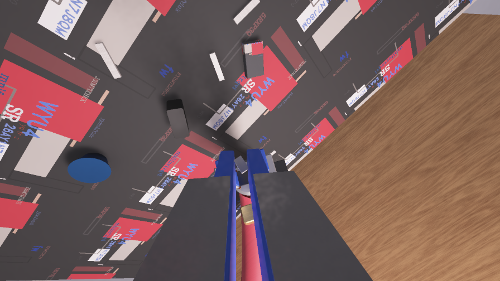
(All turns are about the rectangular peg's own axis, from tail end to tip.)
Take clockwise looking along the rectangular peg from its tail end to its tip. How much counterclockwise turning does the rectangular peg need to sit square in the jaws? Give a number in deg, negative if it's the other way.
-29.2
